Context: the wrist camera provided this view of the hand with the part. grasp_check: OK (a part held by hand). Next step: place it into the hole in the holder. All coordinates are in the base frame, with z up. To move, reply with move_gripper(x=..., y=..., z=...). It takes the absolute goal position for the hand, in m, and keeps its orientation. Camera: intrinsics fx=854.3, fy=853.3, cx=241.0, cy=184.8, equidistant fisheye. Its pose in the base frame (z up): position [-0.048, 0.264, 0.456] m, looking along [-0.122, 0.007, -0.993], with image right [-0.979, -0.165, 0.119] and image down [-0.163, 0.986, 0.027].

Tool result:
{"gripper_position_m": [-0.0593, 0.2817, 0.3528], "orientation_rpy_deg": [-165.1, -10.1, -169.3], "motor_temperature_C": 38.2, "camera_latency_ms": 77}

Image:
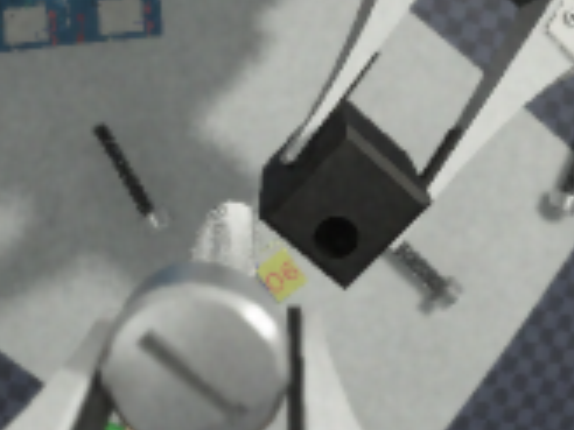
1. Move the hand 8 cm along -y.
move_gripper(x=-0.0593, y=0.2017, z=0.3528)
